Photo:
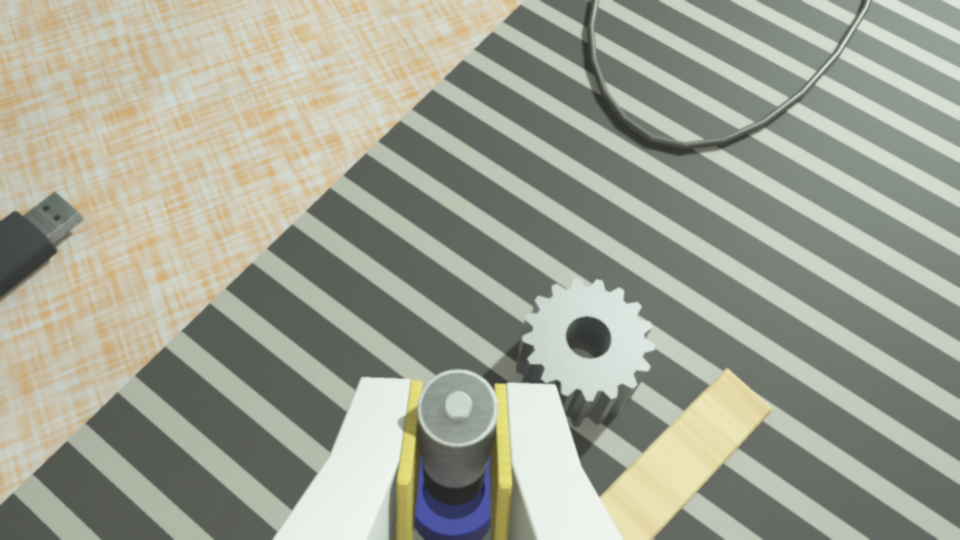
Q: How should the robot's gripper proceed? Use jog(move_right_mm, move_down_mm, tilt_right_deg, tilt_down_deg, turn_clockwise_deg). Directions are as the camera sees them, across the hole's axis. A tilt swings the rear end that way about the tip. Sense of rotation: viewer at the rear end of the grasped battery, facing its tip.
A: jog(0.0, 0.2, 0, 0, 0)
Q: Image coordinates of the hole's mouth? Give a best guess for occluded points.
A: (453, 486)
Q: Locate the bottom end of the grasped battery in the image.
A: (453, 474)
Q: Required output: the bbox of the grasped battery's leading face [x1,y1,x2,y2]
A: [423, 444, 484, 505]
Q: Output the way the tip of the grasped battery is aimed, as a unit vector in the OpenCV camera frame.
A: [-0.04, 0.47, 0.88]
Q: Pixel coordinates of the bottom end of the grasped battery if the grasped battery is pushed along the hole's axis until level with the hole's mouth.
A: (453, 485)
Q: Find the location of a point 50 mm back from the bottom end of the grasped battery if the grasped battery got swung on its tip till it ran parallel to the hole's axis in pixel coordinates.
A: (456, 406)
